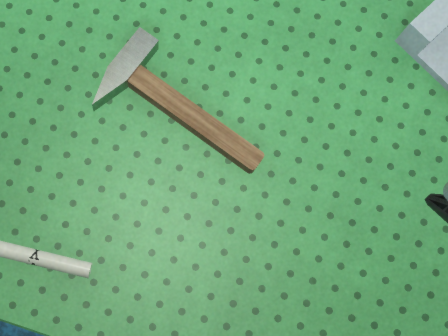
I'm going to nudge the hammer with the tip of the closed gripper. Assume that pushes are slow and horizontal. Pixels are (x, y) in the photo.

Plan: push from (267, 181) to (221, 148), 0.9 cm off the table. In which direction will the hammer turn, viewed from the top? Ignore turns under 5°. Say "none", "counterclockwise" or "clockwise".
none
